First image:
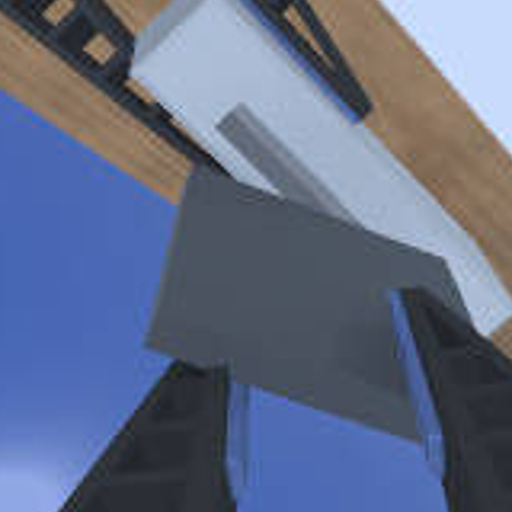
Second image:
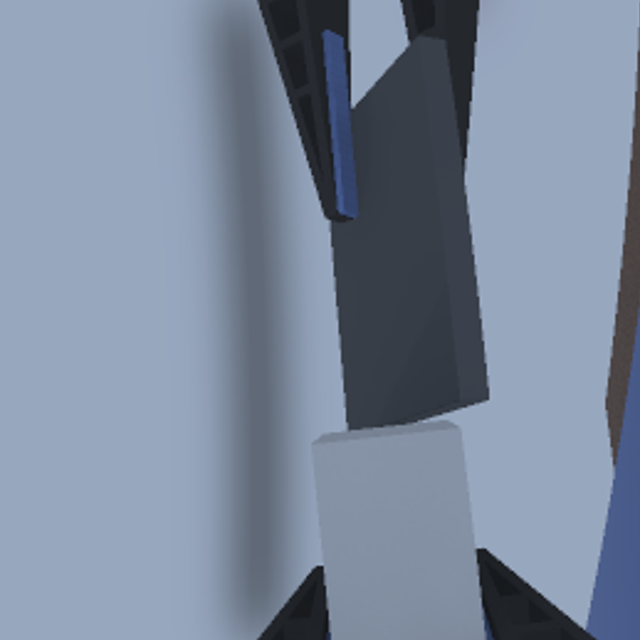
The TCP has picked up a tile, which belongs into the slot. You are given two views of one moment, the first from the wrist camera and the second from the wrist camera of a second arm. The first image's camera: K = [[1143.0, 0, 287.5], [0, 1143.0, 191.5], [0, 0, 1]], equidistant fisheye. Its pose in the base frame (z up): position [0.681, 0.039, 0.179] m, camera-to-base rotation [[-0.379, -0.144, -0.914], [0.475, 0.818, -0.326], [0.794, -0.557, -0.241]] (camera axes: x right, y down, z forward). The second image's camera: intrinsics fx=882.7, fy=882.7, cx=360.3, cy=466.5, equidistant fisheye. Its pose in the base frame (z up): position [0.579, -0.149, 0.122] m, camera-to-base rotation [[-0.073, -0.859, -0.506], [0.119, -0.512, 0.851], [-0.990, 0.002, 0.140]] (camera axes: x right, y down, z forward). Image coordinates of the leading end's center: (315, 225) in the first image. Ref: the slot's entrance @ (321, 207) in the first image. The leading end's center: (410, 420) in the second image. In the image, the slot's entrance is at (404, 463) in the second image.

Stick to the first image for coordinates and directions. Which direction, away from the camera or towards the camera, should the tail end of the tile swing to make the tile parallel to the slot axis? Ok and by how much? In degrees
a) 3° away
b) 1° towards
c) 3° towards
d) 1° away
a

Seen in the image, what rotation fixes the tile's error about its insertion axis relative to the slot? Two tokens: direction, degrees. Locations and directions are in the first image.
clockwise 25

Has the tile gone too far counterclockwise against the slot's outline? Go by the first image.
Yes

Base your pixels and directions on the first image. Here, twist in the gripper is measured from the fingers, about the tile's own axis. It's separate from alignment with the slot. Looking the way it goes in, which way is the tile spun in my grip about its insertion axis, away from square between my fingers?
Clockwise

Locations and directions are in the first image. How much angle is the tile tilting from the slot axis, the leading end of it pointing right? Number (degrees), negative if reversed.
+3
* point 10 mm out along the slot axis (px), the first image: (328, 228)
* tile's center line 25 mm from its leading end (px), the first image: (322, 279)
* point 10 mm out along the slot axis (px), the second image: (398, 406)
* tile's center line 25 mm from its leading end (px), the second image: (396, 280)
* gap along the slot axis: 7.1 mm
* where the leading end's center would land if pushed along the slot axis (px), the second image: (414, 461)
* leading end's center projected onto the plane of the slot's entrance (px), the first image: (310, 211)
